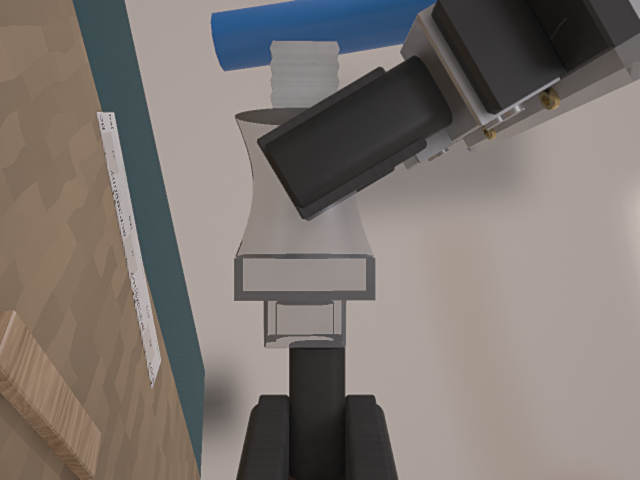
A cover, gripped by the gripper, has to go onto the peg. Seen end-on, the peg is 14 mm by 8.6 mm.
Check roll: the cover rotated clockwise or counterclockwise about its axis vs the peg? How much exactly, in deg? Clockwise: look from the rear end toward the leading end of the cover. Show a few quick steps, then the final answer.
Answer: Across its leading end, its midline runs from (265, 341) to (343, 340)
Matched to the peg, that would run from (265, 340) to (344, 340)
So it's rolled about 2° counterclockwise
=> 2 deg counterclockwise

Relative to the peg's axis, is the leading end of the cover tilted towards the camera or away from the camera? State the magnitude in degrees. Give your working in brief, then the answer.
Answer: Leading end at (304, 340)
50 mm back along its center line: (304, 137)
If it were straight, that would be at (304, 137)
The difference has a component of 0.0 px towards the camera
At about 0.79 px/mm, that's 0.0 / 0.79 = 0.0 mm
Its rear end leans asin(0.0 / 50) = 0° that way
=> 0 deg

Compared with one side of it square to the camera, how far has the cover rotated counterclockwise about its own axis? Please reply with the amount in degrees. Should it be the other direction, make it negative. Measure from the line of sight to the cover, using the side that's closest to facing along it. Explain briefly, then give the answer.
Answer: Across its leading end, its midline runs from (265, 341) to (343, 340)
Square to the camera, that would run from (265, 341) to (343, 340)
So it's rolled about 0°
=> 0

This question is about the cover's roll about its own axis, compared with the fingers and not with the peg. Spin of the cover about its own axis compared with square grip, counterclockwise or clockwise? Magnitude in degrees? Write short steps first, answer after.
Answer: Across its leading end, its midline runs from (265, 341) to (343, 340)
Square in the fingers, that would run from (265, 340) to (344, 340)
So it's rolled about 2° counterclockwise
=> 2 deg counterclockwise
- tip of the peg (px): (317, 344)
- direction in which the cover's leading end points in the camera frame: [0.00, 1.00, 0.02]
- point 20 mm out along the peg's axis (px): (317, 263)
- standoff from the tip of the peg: 0.9 mm
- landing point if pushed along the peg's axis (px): (304, 344)
